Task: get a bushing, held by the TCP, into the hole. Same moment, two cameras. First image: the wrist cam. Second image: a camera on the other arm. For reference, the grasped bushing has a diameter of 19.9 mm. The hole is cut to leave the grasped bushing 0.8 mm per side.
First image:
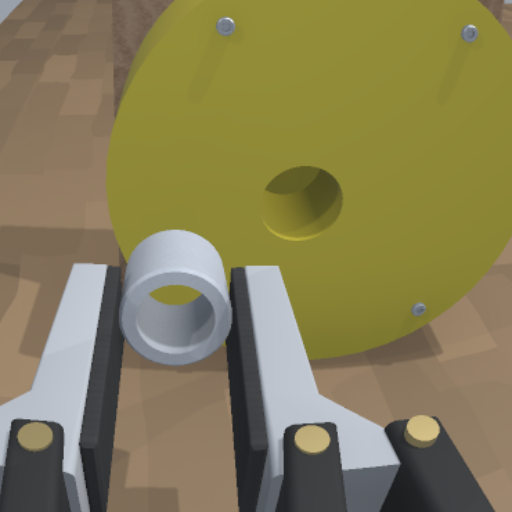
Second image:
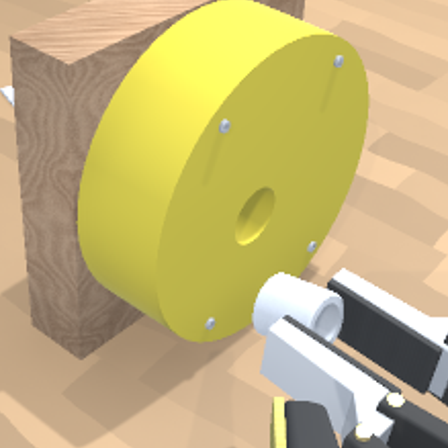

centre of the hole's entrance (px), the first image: [301, 204]
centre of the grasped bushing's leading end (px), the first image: [175, 275]
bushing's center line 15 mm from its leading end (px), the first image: [175, 308]
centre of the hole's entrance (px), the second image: [255, 215]
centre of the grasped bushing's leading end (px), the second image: [273, 304]
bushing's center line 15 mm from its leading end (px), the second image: [313, 320]
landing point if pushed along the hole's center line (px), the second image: [193, 256]
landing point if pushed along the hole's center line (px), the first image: [175, 200]

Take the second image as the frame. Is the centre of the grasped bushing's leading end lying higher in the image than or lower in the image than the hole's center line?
lower

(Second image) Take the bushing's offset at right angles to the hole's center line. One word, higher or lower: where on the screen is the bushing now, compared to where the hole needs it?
lower

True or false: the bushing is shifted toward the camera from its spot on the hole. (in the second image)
True

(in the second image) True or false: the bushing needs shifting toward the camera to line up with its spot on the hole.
False

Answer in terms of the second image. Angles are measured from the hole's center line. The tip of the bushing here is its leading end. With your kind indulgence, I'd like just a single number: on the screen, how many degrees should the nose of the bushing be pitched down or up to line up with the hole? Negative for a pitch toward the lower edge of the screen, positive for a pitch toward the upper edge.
+8°

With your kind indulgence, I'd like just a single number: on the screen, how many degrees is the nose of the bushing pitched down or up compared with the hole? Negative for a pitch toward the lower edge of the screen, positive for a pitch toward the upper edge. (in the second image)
-8°

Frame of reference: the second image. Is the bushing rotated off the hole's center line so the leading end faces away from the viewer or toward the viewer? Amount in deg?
away, 7°

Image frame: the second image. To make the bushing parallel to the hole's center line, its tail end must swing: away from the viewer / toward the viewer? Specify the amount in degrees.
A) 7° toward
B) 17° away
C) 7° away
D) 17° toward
C

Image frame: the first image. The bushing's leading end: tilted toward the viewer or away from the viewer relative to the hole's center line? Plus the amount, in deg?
away, 11°

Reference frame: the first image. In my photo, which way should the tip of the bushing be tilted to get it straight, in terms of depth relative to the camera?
Toward the camera
